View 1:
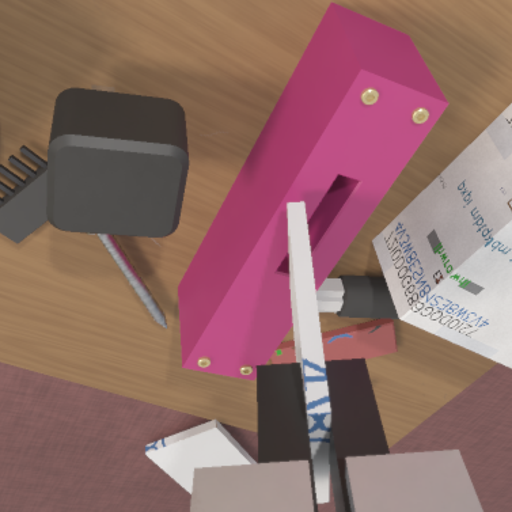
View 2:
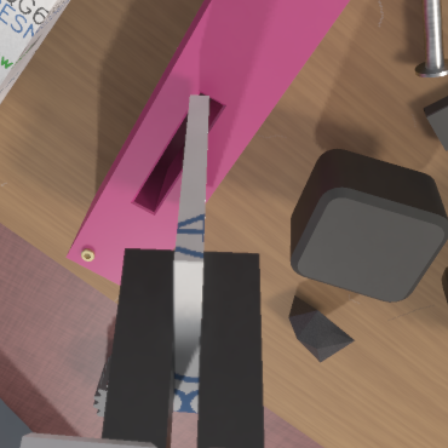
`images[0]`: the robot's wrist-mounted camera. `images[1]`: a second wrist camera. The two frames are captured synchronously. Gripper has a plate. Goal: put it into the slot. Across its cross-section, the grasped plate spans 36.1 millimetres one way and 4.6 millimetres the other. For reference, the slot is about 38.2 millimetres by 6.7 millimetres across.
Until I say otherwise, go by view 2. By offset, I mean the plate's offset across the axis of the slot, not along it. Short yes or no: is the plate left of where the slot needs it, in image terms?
No
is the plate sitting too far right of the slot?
yes
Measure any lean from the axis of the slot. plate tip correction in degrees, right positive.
5
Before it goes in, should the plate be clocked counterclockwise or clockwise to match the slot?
clockwise
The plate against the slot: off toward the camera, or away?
toward the camera
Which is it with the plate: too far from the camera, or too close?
Too close to the camera, 3.7 mm.
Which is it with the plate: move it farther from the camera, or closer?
Move it farther from the camera, 3.7 mm.
